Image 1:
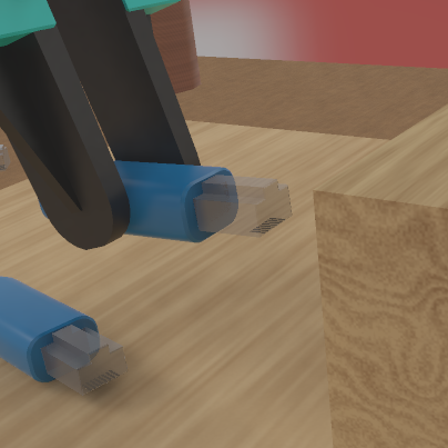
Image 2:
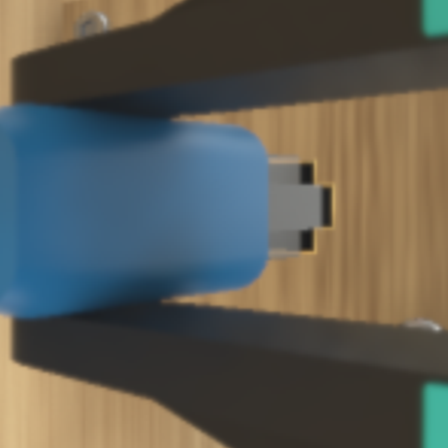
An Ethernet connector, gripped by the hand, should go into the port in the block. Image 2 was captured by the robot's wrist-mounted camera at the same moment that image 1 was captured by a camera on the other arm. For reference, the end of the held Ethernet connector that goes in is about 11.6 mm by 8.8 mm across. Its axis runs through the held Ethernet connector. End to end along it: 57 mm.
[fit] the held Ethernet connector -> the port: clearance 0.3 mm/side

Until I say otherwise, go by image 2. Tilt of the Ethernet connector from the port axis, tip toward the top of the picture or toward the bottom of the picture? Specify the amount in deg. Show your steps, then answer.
Tip at [271, 206]
30 mm back along its center line: [137, 208]
If it were straight, that would be at [153, 206]
The difference has a component of 3.1 px toward the bottom of the picture
At about 10.17 px/mm, that's 3.1 / 10.17 = 0.3 mm
Its back end leans asin(0.3 / 30) = 1° that way, so its tip points toward the top of the picture
Answer: up, 1°
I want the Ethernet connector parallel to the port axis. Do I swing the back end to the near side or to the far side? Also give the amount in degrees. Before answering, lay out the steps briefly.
Tip at [271, 206]
30 mm back along its center line: [137, 208]
If it were straight, that would be at [153, 206]
The difference has a component of 16.9 px to the far side
At about 10.09 px/mm, that's 16.9 / 10.09 = 1.7 mm
Its back end leans asin(1.7 / 30) = 3° that way, so its tip points to the near side
Answer: near side, 3°
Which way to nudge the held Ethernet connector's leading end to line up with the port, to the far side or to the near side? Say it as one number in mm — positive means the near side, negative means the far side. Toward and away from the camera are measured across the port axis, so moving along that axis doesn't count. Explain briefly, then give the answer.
Image 2: tip at [271, 206], port at [284, 206]
Image 1: tip at [274, 210], port at [384, 259]
Let g be the gap along the axis, d the offset away from image 2's camera, and s the offset downward in image 2
s ≈ 0.0 mm
In image 2 it looks 1.4 mm out along the axis: 0.32 g + 0.95 d = 1.4
In image 1 it looks 22.5 mm out along the axis: 0.91 g - 0.19 d + 0.36 s = 22.5
Solving: g = 23.4 mm, d = -6.4 mm
Answer: -6.4
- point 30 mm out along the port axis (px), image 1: [250, 235]
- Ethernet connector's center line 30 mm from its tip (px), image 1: [156, 199]
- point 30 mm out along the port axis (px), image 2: [191, 206]
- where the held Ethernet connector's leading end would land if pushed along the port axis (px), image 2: [336, 207]
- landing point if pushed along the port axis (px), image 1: [383, 227]
